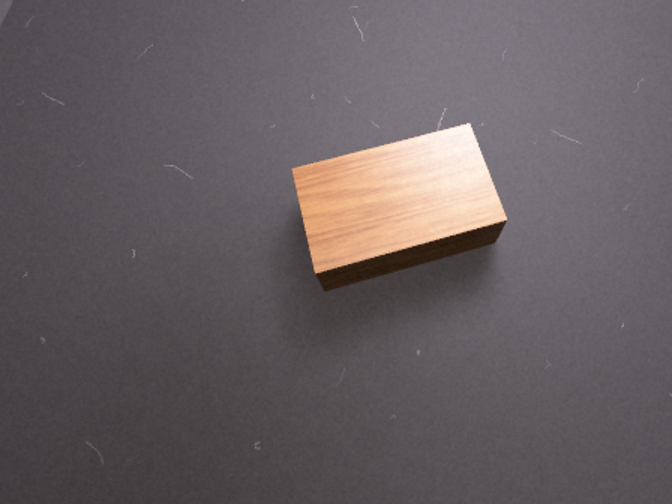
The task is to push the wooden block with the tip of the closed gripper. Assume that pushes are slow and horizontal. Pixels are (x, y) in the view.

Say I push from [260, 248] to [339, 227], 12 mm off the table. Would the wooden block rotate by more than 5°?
No
